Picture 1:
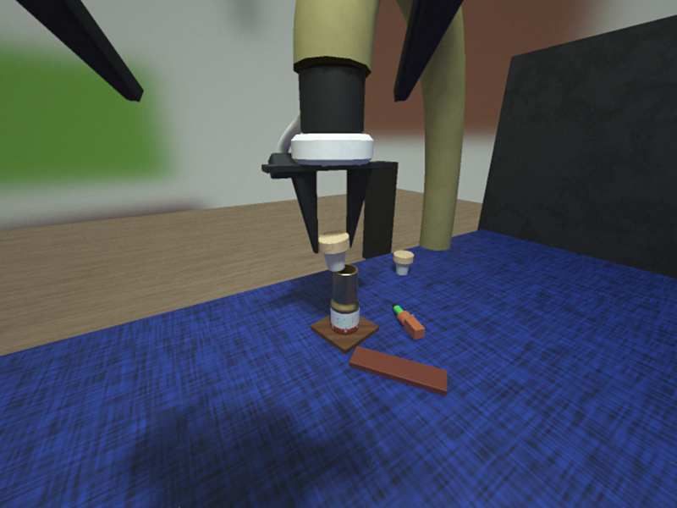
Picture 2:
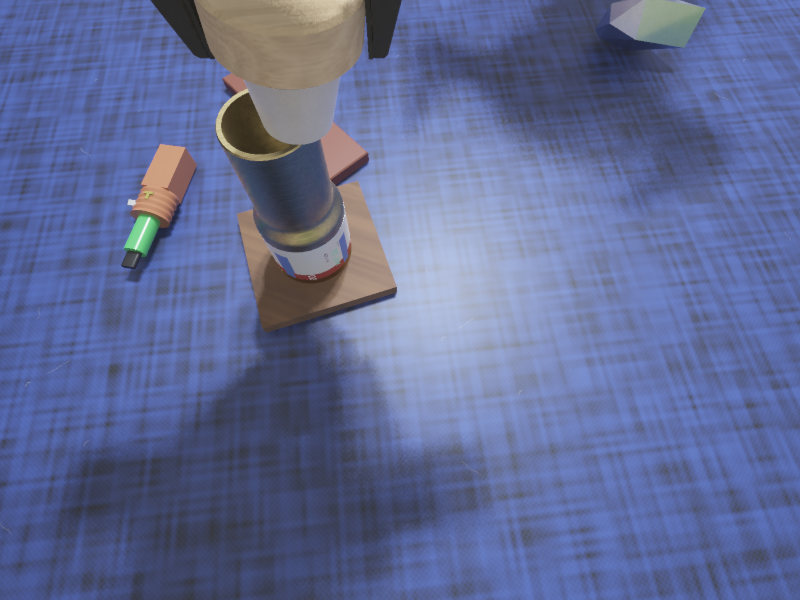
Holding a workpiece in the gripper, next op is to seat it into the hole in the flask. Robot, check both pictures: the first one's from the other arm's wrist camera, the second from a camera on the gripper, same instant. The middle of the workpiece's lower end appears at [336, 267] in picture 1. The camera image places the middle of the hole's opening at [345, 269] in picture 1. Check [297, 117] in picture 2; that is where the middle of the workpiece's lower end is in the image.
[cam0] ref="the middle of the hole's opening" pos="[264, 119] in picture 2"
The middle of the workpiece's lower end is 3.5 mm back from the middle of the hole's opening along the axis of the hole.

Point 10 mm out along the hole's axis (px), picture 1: [345, 260]
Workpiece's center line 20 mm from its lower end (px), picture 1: [334, 250]
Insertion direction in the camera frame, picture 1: [0.00, 0.93, 0.36]
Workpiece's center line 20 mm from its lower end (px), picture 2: [289, 49]
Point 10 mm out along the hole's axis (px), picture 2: [253, 90]
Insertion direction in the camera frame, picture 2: [0.00, 0.39, 0.92]
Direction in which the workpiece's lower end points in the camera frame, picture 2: [-0.12, 0.39, 0.91]
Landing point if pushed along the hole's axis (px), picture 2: [300, 127]
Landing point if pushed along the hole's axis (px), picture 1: [336, 270]
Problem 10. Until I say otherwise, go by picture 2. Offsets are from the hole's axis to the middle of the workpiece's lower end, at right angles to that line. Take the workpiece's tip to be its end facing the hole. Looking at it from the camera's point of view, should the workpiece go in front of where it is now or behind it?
behind
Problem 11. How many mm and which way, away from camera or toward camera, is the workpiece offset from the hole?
6 mm toward the camera.
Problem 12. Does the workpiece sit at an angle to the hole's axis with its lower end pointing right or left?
Left
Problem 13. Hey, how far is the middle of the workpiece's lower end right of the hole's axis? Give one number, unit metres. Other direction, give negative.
0.009
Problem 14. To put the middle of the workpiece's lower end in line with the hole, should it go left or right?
Left
